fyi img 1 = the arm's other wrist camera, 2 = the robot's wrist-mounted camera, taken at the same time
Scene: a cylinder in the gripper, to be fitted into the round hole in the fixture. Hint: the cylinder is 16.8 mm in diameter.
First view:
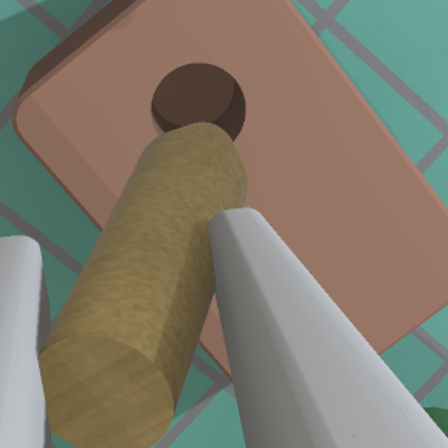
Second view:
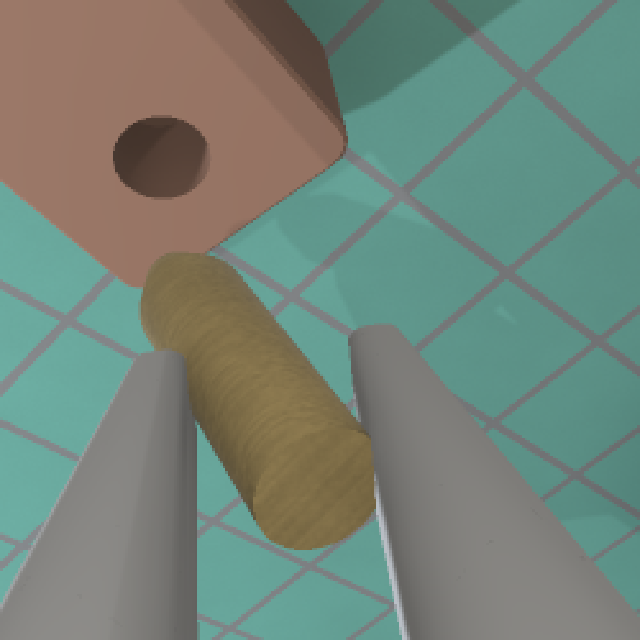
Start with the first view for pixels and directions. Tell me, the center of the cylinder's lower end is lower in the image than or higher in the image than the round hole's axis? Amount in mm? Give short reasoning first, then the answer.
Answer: Leading end at (204, 149), round hole at (198, 110)
Gap along the axis ≈ 33.6 mm
Pushed straight in, it lands at (193, 106)
Its miss has a component of 4.3 px up in the image
Scale that way ≈ 5.47 px/mm
Offset = 4.3 / 5.47 = 0.8 mm
Answer: 0.8 mm higher
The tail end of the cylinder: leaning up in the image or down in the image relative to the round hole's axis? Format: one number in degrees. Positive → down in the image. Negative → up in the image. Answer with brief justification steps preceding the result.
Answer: Leading end at (204, 149)
50 mm back along its center line: (126, 335)
If it were straight, that would be at (231, 251)
The difference has a component of 90.2 px down in the image
At about 7.96 px/mm, that's 90.2 / 7.96 = 11.3 mm
Its tail end leans asin(11.3 / 50) = 13° that way, so its leading end points up in the image
Answer: 13
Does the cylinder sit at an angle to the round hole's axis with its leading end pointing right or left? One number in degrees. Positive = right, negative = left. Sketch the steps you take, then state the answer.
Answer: Leading end at (204, 149)
50 mm back along its center line: (126, 335)
If it were straight, that would be at (231, 251)
The difference has a component of 104.8 px left
At about 8.45 px/mm, that's 104.8 / 8.45 = 12.4 mm
Its tail end leans asin(12.4 / 50) = 14° that way, so its leading end points right
Answer: 14
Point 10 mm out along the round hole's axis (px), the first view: (201, 122)
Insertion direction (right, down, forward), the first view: [-0.07, -0.31, 0.95]
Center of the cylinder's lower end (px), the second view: (175, 279)
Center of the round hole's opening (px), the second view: (162, 158)
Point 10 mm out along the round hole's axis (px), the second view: (164, 190)
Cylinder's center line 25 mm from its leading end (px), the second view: (223, 349)
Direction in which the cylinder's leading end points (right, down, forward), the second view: [-0.40, -0.45, 0.80]
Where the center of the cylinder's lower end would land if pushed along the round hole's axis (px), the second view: (167, 162)
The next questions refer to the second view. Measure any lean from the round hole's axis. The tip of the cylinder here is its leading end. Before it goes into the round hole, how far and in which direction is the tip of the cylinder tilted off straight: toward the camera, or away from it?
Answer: 14° away from the camera
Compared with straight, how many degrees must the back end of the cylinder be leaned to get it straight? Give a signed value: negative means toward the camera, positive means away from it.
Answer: +14°
